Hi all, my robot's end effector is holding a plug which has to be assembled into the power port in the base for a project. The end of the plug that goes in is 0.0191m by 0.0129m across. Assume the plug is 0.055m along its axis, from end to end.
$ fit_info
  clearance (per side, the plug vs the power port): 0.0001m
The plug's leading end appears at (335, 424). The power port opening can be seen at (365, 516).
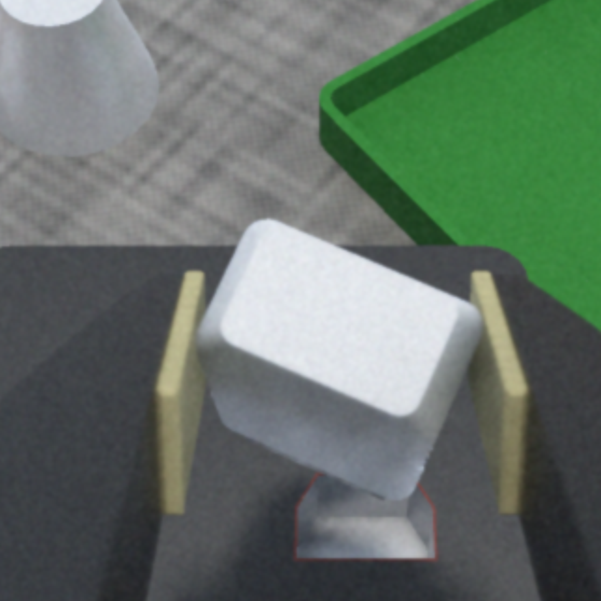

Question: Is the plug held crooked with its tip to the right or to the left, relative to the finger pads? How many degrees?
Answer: 0°
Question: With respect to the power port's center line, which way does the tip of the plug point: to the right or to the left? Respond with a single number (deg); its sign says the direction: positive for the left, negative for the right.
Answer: 1
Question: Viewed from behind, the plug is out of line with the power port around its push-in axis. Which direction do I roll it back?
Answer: Counterclockwise
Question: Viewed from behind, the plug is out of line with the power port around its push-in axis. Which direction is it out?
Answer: Clockwise
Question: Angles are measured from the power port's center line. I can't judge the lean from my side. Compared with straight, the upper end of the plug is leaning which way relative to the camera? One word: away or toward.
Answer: toward
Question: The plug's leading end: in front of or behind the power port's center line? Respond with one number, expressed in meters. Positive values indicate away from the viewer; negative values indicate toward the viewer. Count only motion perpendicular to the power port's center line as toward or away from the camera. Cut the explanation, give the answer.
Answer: -0.001
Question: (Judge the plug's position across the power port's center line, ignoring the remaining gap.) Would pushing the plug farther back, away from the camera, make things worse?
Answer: No
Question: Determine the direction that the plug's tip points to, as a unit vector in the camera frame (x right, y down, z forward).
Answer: [0.00, 0.22, 0.97]
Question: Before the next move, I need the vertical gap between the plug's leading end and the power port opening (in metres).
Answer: 0.028 m
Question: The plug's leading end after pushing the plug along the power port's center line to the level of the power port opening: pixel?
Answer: (333, 521)
